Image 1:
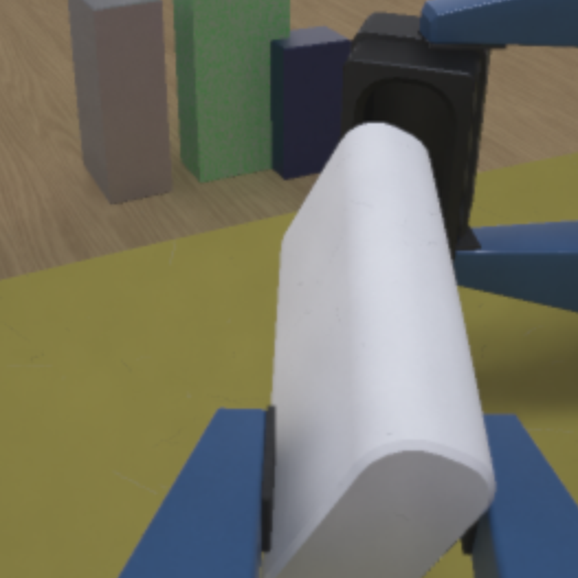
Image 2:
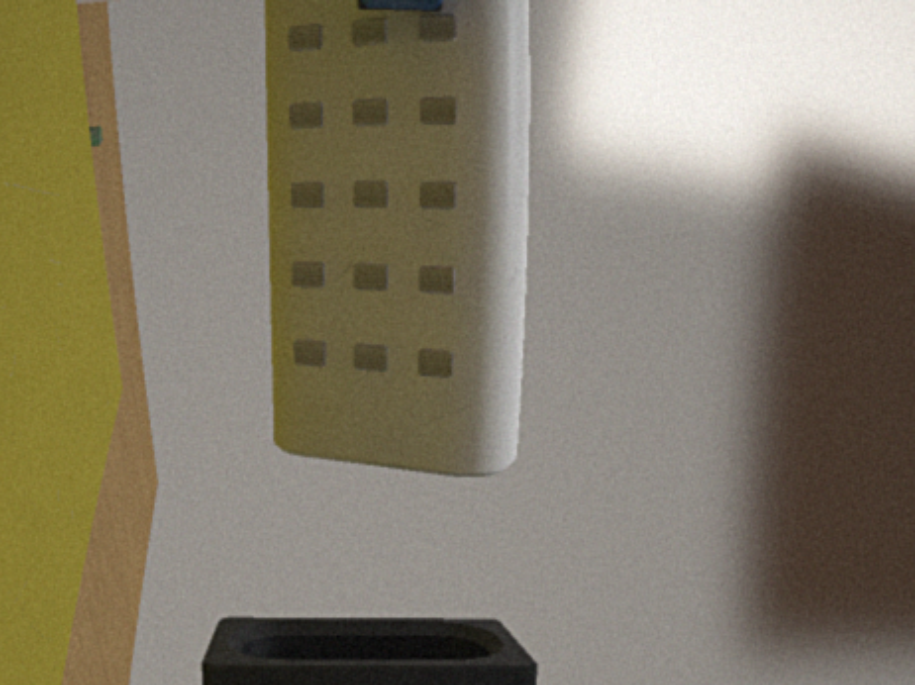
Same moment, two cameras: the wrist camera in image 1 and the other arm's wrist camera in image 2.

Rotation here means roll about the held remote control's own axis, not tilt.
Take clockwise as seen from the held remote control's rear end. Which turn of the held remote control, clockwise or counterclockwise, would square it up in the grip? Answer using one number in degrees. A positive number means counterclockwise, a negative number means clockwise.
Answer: +26
